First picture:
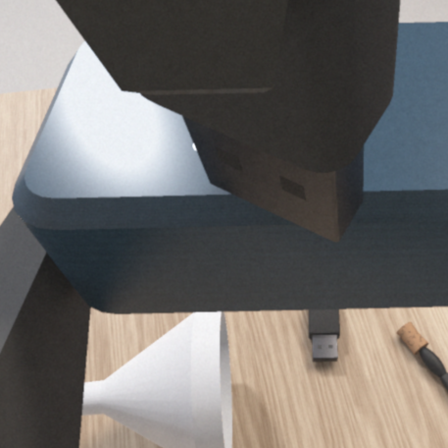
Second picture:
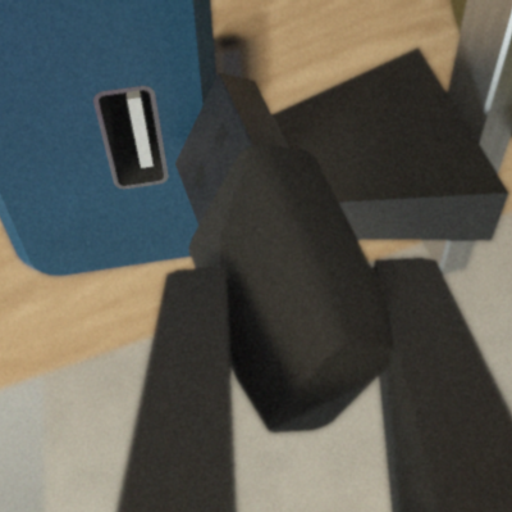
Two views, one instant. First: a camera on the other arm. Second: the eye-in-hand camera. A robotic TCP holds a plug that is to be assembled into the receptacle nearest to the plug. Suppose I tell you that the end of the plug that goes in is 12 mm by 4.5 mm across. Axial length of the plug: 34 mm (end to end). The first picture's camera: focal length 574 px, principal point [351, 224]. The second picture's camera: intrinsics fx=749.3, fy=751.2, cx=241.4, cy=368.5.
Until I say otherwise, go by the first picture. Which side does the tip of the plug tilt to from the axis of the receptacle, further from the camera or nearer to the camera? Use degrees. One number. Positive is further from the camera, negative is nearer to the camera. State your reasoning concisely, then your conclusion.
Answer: Tip at [285, 192]
10 mm back along its center line: [269, 111]
If it were straight, that would be at [270, 95]
The difference has a component of 14.5 px nearer to the camera
At about 10.06 px/mm, that's 14.5 / 10.06 = 1.4 mm
Its tail end leans asin(1.4 / 10) = 8° that way, so its tip points further from the camera
=> +8
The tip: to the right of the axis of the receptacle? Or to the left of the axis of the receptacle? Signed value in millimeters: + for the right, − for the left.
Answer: +0.3
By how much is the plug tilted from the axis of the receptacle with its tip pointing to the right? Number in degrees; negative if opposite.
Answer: +1
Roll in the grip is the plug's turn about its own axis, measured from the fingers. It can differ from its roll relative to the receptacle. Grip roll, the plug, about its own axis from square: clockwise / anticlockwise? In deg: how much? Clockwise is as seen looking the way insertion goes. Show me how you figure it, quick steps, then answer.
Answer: Across its tip, its midline runs from [224, 164] to [351, 222]
Square in the fingers, that would run from [211, 193] to [360, 190]
So it's rolled about 29° clockwise
=> Clockwise, 29°
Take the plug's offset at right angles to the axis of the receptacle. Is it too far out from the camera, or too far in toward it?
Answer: Too far in toward the camera, 8.9 mm.
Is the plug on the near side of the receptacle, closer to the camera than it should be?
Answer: Yes
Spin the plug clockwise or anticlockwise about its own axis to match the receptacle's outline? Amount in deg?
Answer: Anticlockwise, 29°
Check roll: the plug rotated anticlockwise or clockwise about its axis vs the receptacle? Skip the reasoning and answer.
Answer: Clockwise
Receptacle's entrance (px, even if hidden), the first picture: [271, 127]
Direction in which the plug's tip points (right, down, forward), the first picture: [0.01, 0.48, 0.88]
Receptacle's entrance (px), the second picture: [133, 140]
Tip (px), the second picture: [213, 123]
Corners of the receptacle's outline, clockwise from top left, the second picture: [97, 95], [149, 88], [164, 179], [119, 186]
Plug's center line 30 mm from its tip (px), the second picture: [313, 352]
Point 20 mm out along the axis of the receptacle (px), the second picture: [152, 289]
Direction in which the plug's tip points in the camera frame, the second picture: [-0.31, -0.82, 0.48]
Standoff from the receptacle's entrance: 1.1 mm
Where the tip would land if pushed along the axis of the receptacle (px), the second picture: [212, 115]
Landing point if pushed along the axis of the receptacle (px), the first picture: [287, 201]
